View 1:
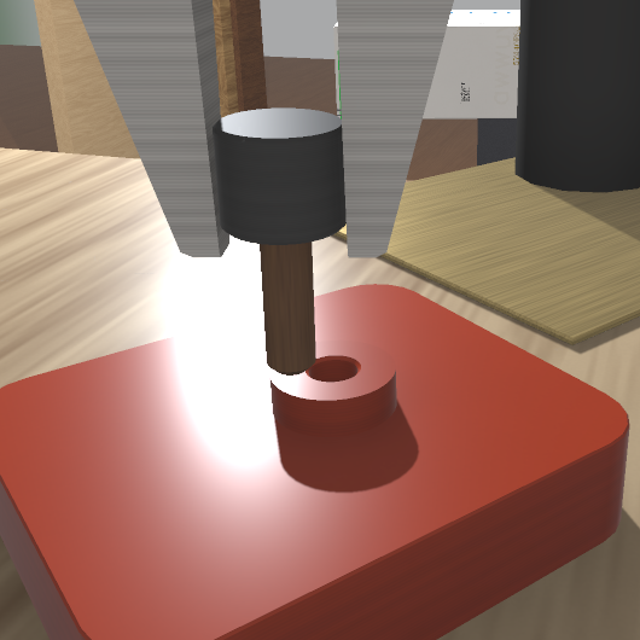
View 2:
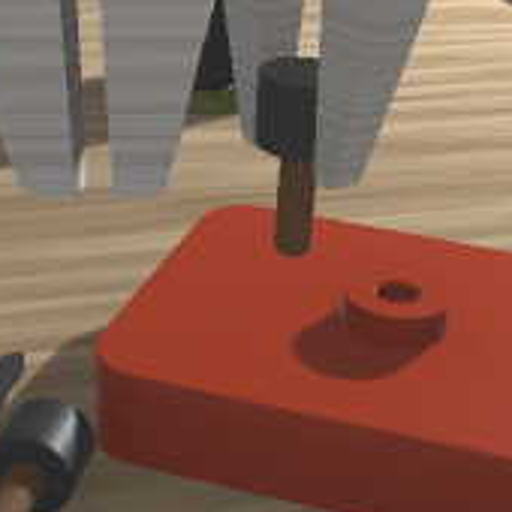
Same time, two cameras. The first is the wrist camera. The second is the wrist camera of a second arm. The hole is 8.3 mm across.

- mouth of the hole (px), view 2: (397, 291)
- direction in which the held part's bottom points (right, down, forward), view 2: [-0.07, 0.89, 0.44]
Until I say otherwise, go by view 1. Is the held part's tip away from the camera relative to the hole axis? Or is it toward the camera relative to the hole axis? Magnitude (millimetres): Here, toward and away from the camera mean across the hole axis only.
toward, 24.7 mm
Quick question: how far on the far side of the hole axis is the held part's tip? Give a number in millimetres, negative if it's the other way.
-24.7
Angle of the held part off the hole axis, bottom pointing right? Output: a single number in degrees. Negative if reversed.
-1
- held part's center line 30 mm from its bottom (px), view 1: (281, 155)
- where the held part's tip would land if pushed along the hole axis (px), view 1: (297, 452)
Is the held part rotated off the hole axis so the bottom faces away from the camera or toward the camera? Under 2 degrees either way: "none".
none
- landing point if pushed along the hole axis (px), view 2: (286, 317)
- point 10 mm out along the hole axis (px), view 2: (403, 245)
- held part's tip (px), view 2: (292, 251)
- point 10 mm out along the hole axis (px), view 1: (330, 314)
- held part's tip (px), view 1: (291, 367)
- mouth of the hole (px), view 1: (333, 368)
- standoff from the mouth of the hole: 13.8 mm
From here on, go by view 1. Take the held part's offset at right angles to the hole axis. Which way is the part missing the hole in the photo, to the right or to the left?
It's missing it to the left.
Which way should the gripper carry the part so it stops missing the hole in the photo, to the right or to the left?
It should carry it to the right.
